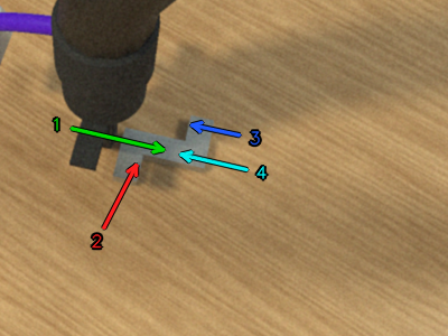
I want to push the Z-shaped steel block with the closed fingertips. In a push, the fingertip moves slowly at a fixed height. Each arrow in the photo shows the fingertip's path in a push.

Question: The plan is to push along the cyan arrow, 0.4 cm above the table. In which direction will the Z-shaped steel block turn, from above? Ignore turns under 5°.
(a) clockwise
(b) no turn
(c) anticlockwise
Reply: b
